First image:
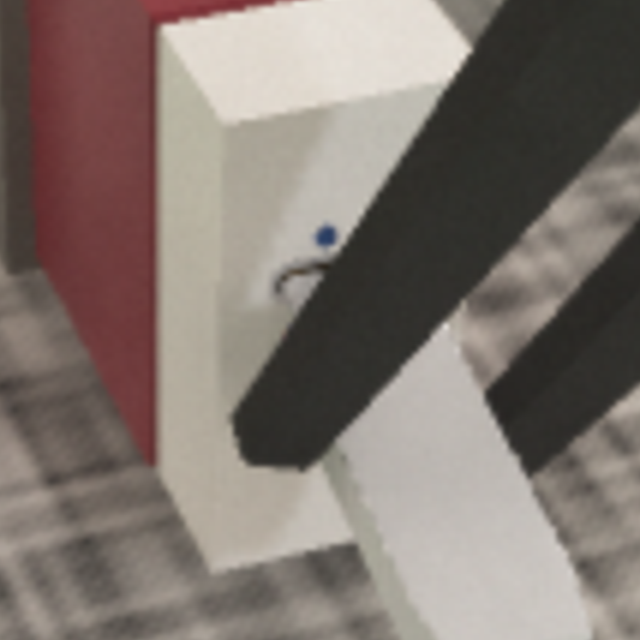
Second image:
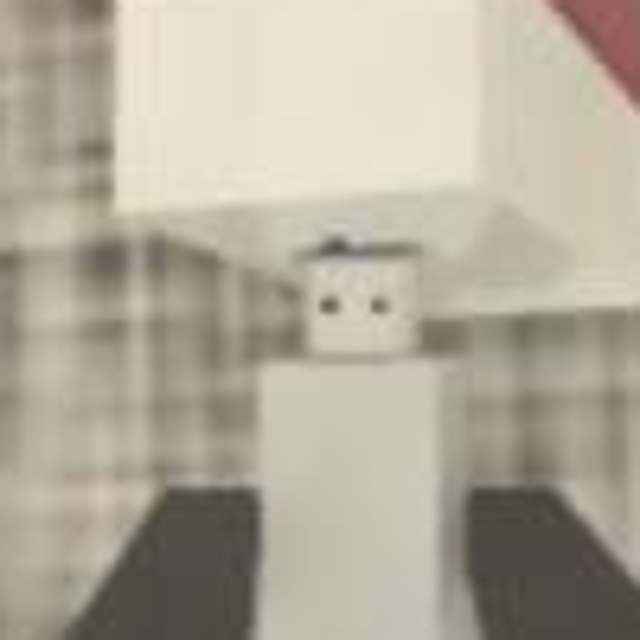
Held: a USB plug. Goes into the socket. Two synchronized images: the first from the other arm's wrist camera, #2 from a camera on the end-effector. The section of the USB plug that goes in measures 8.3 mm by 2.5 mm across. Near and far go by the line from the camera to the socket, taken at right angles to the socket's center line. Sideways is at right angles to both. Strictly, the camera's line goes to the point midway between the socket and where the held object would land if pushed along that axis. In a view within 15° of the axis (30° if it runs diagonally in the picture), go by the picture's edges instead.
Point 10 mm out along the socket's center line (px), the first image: (368, 344)
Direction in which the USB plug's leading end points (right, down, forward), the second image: [0.00, -1.00, 0.02]
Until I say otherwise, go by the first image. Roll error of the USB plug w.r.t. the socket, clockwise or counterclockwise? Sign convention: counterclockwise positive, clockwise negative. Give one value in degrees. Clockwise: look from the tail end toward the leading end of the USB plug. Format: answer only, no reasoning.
+1
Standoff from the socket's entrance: 0 mm
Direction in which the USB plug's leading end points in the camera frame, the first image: [-0.27, -0.75, 0.61]
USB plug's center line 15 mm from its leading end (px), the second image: (361, 478)
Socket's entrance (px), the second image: (358, 251)
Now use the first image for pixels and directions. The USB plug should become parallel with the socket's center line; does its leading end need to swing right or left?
Left
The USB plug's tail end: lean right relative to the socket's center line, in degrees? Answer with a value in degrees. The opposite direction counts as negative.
-5
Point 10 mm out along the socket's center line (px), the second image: (358, 398)
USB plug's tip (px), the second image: (360, 256)
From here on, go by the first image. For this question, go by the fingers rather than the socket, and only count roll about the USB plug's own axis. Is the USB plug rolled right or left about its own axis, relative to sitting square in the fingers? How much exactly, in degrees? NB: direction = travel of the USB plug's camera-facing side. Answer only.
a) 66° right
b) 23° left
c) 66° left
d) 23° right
b
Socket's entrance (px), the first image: (323, 275)
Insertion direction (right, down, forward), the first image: [-0.31, -0.66, 0.68]
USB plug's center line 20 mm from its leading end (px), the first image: (407, 443)
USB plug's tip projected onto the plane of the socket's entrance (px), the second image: (360, 251)
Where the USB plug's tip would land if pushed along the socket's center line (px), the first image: (324, 275)
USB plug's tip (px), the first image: (326, 278)
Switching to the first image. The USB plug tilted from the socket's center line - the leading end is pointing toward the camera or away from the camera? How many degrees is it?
5° toward
